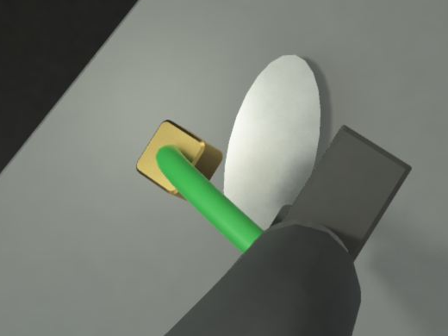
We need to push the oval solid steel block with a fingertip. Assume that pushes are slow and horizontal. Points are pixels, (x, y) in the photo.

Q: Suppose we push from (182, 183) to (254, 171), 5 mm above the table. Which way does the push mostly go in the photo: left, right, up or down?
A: right

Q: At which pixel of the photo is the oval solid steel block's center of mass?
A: (272, 151)

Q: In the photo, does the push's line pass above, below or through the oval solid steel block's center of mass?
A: Below it

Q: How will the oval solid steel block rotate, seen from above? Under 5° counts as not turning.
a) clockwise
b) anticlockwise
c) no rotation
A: b
